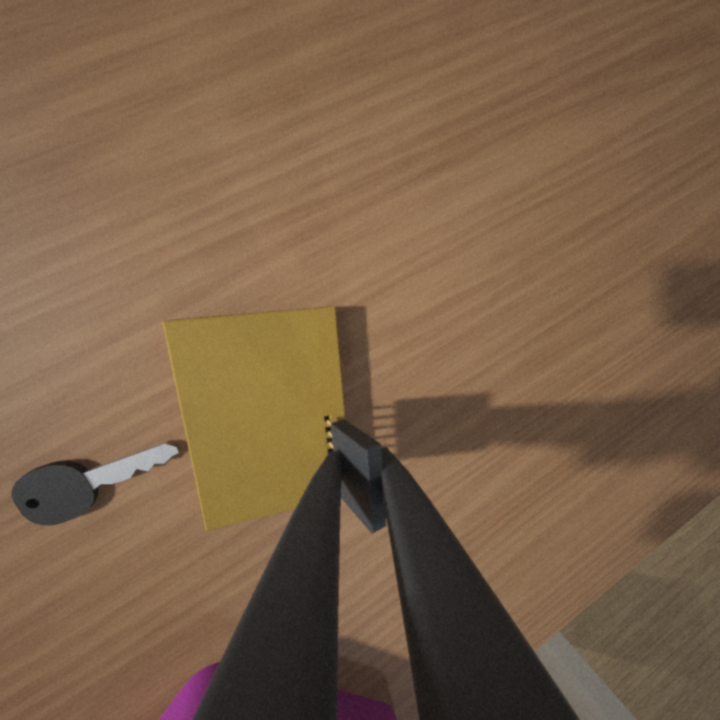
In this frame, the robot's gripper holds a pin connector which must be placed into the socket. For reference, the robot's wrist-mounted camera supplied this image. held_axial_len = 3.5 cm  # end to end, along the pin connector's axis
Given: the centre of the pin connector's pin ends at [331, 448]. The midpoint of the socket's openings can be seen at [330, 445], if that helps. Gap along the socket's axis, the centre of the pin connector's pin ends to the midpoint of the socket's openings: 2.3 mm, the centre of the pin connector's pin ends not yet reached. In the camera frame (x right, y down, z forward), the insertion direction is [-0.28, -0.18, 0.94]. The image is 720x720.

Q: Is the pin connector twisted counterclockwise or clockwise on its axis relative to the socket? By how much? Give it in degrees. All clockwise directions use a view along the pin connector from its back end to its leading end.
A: 0°
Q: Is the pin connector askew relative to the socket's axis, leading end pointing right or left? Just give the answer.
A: Left
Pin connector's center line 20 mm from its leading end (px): [355, 470]
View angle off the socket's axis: 28°
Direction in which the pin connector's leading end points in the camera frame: [-0.51, -0.15, 0.85]
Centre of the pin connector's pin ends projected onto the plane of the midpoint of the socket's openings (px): [330, 446]
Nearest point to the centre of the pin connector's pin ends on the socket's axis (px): [331, 448]
